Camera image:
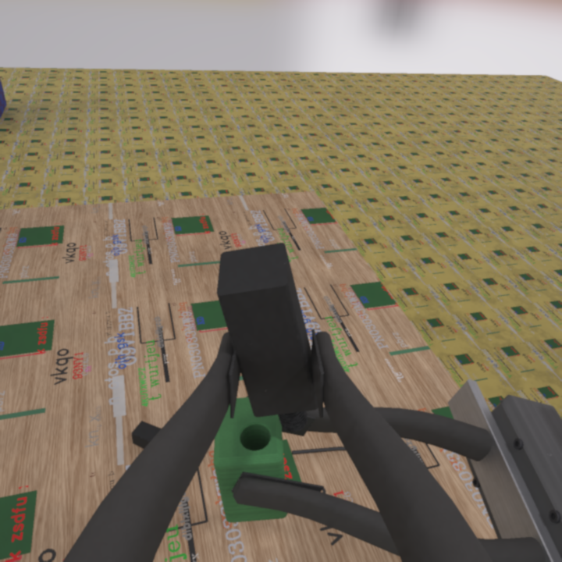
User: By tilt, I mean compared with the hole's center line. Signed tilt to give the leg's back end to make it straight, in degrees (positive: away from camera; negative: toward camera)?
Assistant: +3°

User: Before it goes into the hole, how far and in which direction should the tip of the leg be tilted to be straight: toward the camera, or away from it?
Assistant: 3° toward the camera

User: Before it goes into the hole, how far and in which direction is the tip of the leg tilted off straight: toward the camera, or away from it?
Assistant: 3° away from the camera

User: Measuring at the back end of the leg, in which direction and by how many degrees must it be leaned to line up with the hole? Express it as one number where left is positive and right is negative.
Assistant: -8°

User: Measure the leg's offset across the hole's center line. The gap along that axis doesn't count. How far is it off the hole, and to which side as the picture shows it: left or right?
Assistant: 14.4 mm to the right
